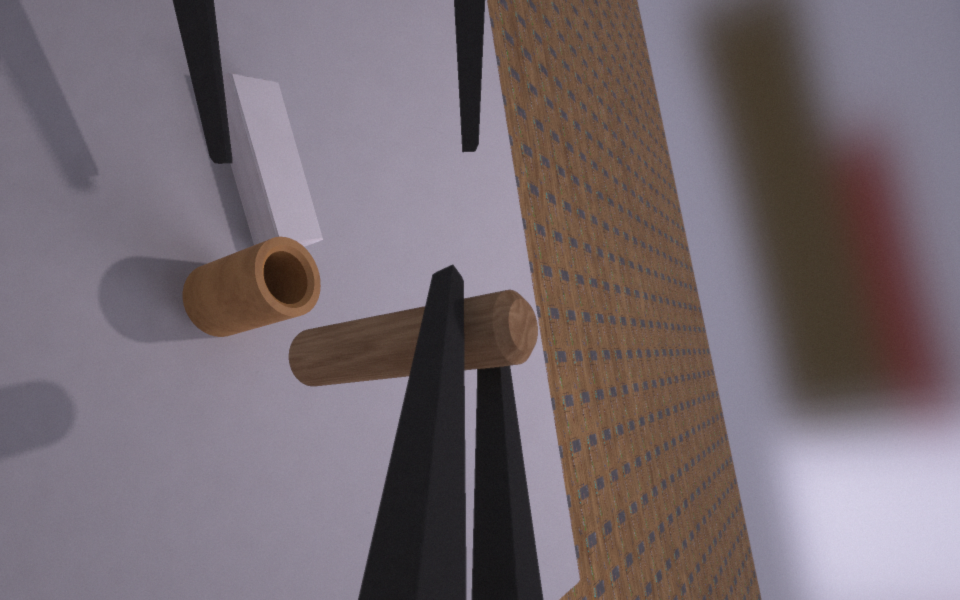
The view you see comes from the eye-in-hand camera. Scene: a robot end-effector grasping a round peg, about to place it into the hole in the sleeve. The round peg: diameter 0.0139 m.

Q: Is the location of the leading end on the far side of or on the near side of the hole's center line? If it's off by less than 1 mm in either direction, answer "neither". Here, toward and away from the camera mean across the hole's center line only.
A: Near side
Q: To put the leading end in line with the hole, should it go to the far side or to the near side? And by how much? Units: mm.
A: 16.8 mm to the far side
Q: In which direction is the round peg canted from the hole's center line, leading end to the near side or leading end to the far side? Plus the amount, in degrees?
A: 5° to the far side
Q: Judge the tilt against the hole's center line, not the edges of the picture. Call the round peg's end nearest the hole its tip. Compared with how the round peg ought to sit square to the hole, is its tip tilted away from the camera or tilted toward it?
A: Away from the camera
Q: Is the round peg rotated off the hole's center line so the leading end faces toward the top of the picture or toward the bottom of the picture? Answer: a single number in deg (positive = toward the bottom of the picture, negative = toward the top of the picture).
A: -2
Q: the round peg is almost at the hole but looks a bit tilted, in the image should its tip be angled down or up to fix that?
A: its tip should be angled down.
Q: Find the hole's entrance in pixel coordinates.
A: [289, 276]
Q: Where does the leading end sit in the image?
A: [307, 358]
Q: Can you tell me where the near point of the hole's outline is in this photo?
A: [268, 280]
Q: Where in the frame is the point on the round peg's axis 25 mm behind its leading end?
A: [380, 347]
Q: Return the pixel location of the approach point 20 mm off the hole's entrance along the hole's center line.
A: [341, 259]
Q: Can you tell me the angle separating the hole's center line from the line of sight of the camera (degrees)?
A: 43
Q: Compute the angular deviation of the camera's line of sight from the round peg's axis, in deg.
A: 38
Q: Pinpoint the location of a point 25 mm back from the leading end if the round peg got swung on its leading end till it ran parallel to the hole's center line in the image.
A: [386, 340]
